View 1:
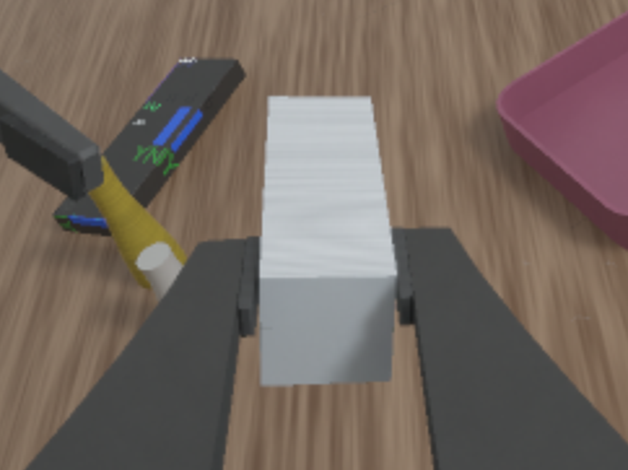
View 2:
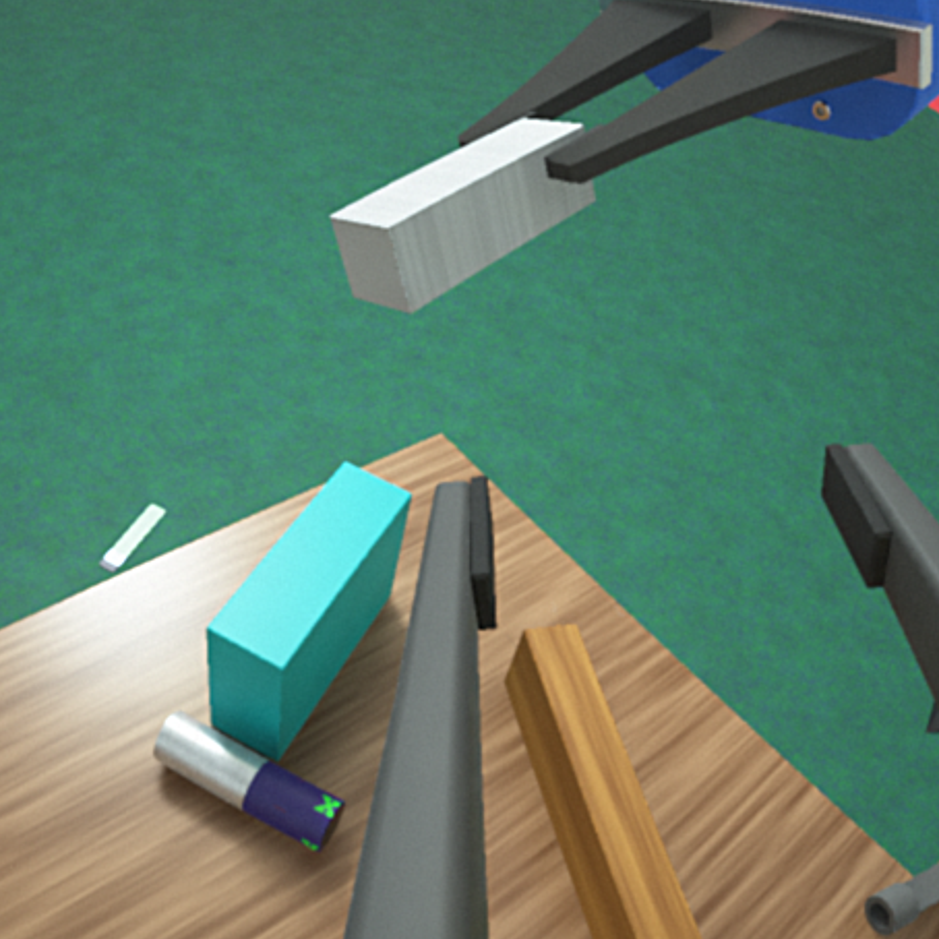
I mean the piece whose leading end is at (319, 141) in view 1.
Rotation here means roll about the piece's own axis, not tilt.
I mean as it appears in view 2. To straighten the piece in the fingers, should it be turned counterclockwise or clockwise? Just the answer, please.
clockwise
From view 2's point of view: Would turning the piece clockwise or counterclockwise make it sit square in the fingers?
clockwise
